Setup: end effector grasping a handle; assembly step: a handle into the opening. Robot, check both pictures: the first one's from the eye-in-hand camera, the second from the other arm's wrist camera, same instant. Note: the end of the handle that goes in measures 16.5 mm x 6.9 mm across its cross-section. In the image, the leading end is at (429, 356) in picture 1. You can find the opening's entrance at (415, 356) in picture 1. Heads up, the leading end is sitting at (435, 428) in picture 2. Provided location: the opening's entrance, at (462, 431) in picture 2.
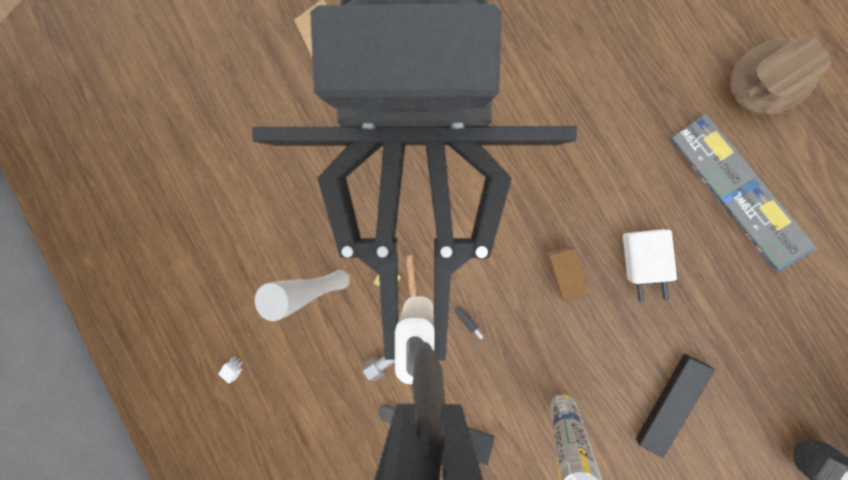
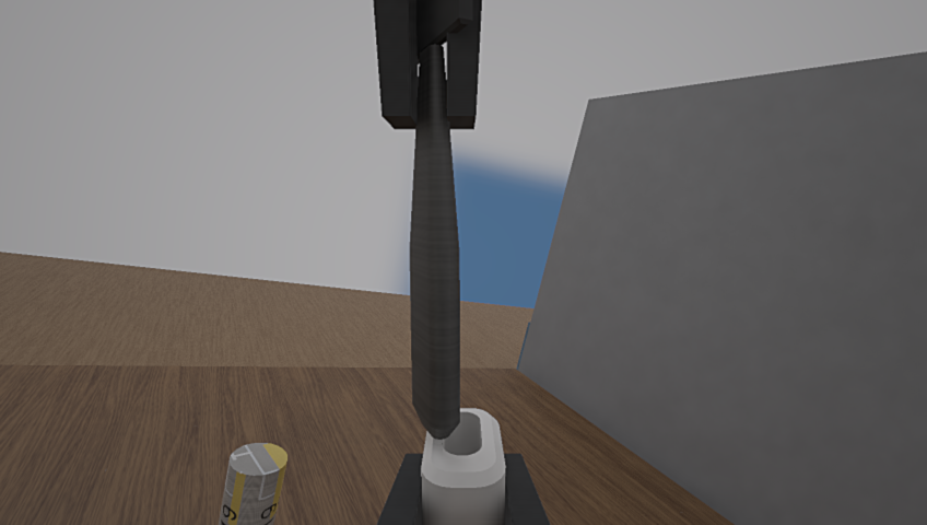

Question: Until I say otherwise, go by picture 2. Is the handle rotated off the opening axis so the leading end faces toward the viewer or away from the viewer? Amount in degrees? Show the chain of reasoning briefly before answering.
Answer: If it were straight, the handle would be seen about 60° from end-on
It's seen about 61° from end-on
Its tail end leans 61 - 60 = 1° away from the viewer, so its leading end points toward the viewer
Answer: 1 degree toward
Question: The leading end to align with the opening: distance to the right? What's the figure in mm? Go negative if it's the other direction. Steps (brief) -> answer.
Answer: Leading end at (435, 428), opening at (462, 431)
Gap along the axis ≈ 1.0 mm
Pushed straight in, it lands at (435, 432)
Its miss has a component of 27.0 px to the left
Scale that way ≈ 4.46 px/mm
Offset = 27.0 / 4.46 = 6.1 mm
Answer: +6.1
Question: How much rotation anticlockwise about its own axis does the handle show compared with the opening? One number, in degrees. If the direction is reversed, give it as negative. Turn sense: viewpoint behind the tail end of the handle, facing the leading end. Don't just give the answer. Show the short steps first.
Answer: Across its leading end, its midline runs from (426, 430) to (443, 425)
Matched to the opening, that would run from (426, 428) to (444, 428)
So it's rolled about 27° anticlockwise
Answer: +27
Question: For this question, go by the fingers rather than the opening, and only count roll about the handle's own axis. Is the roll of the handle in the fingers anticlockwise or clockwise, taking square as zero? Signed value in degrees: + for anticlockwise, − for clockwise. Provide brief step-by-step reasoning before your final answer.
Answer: Across its leading end, its midline runs from (426, 430) to (443, 425)
Square in the fingers, that would run from (426, 428) to (444, 428)
So it's rolled about 27° anticlockwise
Answer: +27
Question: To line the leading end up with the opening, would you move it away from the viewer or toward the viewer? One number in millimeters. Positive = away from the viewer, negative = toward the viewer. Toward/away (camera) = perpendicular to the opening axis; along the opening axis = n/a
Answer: +0.1
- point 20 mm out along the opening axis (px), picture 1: (413, 373)
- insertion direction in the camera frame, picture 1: [0.01, -0.02, 1.00]
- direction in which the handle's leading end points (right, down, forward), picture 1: [0.01, -0.02, 1.00]
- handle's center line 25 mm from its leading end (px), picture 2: (434, 319)
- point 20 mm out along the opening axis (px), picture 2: (462, 346)
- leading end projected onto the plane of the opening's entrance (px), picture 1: (429, 356)
